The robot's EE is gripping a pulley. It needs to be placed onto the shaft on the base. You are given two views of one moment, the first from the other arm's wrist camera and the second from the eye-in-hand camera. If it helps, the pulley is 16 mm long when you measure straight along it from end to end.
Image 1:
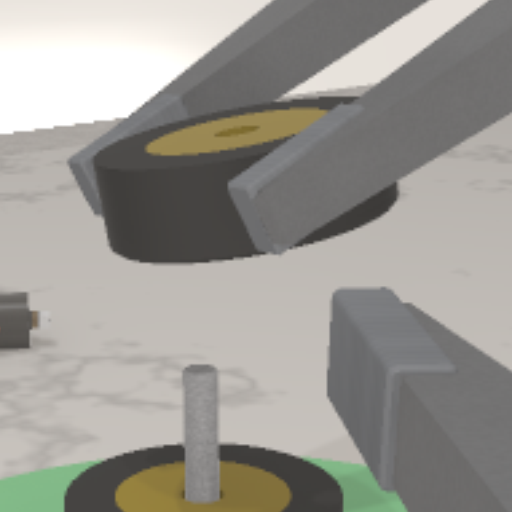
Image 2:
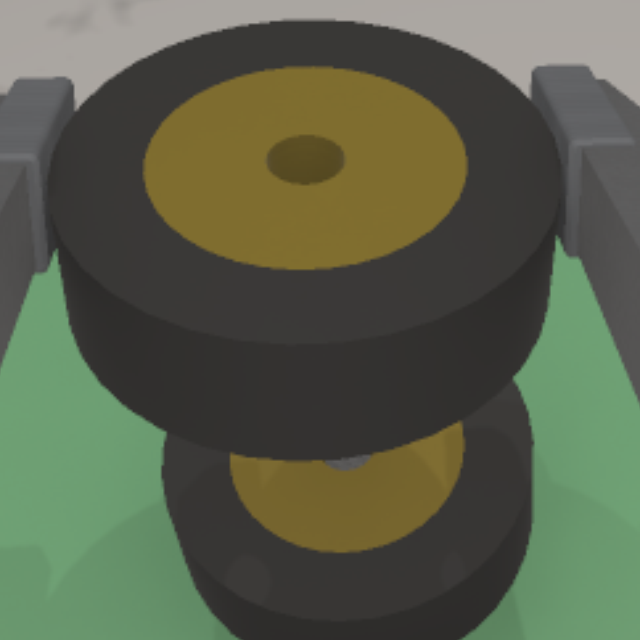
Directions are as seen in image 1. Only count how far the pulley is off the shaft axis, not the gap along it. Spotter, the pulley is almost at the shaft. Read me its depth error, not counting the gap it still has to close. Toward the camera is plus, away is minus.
-5.6 mm
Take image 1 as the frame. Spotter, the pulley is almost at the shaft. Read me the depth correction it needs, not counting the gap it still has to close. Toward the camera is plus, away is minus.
+5.6 mm
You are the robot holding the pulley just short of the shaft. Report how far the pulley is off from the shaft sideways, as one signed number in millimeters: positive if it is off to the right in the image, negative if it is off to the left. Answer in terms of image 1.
+9.6 mm
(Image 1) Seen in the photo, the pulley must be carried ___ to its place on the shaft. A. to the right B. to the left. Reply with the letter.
B
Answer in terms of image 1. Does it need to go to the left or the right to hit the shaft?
left
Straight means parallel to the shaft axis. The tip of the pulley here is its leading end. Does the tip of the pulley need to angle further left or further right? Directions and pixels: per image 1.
Further left
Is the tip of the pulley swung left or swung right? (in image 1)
It's swung right.
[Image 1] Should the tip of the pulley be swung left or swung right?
It should be swung left.
